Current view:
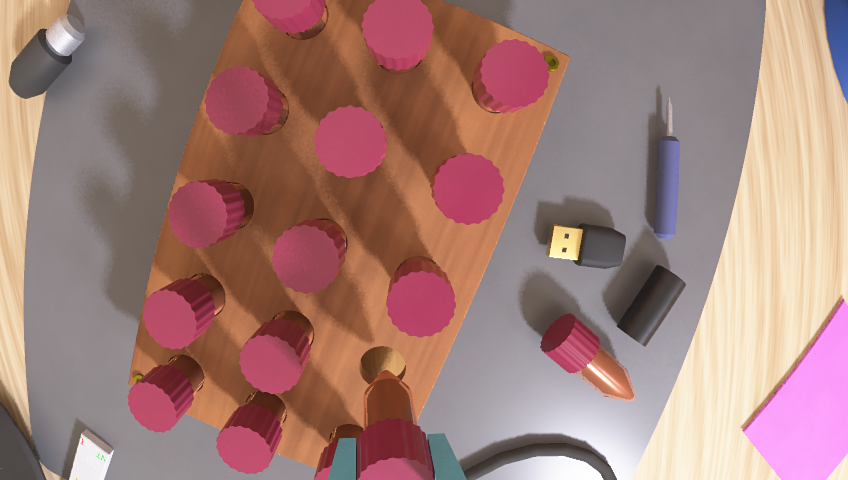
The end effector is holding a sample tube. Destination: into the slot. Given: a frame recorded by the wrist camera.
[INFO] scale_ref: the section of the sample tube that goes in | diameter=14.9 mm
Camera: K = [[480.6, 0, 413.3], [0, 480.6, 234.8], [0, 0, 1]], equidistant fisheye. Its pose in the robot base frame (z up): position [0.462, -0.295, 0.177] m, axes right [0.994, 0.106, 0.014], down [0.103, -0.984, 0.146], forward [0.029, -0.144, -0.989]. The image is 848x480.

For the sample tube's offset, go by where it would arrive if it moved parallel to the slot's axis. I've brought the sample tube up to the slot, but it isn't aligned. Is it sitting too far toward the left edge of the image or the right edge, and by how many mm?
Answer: The right edge, 1.5 mm
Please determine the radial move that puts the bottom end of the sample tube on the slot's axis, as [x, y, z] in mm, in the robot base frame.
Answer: [-1.5, -1.5, 0.0]
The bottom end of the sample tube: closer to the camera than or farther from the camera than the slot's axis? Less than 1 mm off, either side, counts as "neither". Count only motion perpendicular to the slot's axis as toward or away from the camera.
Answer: Closer
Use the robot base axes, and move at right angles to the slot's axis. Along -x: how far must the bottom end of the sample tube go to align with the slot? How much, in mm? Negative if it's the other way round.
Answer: +1.5
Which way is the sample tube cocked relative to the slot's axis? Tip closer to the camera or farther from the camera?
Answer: Closer
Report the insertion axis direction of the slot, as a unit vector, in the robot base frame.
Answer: [0.00, 0.00, -1.00]
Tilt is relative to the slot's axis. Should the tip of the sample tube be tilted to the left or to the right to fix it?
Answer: The tip should be tilted to the right.
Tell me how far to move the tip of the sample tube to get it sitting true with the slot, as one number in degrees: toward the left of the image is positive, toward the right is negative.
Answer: -6°
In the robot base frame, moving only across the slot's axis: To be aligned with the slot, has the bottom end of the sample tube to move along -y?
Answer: Yes
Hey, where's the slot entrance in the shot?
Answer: [382, 367]
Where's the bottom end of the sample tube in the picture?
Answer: [386, 374]
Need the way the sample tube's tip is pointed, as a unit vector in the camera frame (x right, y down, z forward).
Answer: [-0.09, -0.29, 0.95]
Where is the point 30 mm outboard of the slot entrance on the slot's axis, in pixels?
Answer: [377, 410]
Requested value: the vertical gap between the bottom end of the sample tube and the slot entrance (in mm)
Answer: 8.5
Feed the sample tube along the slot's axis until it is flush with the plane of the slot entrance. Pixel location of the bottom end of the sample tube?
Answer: [387, 364]
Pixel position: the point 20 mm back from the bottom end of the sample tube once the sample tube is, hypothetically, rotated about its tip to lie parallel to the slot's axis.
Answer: [383, 404]
